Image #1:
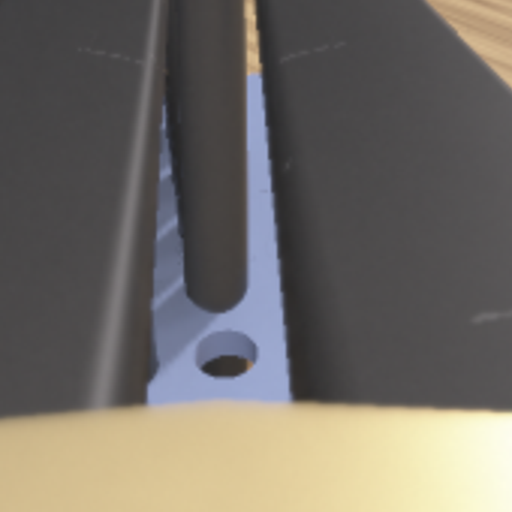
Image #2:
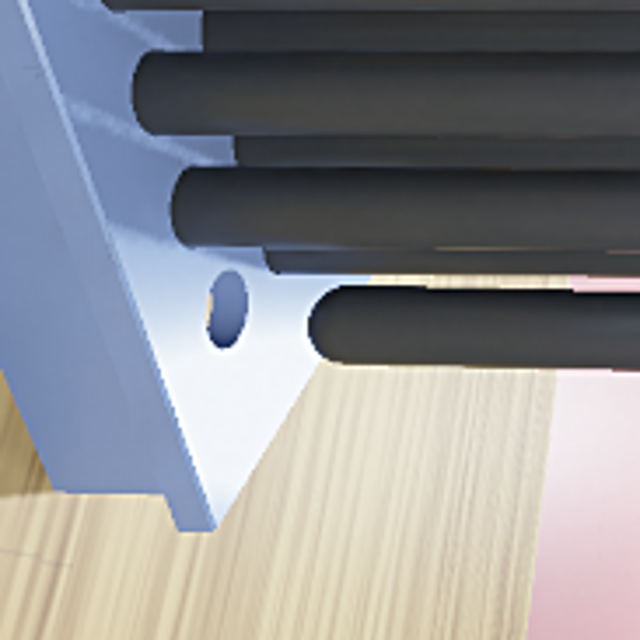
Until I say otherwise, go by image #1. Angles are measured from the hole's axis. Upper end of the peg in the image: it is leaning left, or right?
right
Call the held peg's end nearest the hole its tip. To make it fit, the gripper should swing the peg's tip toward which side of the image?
Right
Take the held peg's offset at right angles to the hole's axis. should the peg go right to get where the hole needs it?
yes
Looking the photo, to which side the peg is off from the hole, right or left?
Left
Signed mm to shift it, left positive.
-1 mm
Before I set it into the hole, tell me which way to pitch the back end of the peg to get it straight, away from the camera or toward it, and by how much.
Toward the camera by 3°
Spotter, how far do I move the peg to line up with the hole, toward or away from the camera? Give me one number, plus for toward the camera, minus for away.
-3 mm
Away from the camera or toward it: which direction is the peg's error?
Toward the camera.
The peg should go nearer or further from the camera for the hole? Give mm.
Further, 3 mm.
